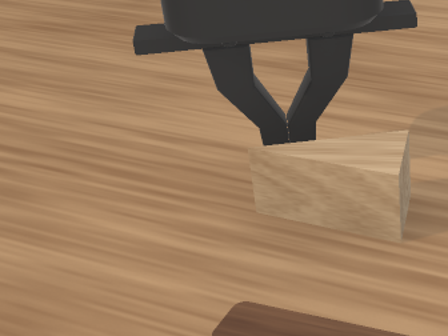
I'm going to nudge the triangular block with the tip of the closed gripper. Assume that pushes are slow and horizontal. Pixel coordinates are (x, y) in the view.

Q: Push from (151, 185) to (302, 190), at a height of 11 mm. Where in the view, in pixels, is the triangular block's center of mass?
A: (353, 183)

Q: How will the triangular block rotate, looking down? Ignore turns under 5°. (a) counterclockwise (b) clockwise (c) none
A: c
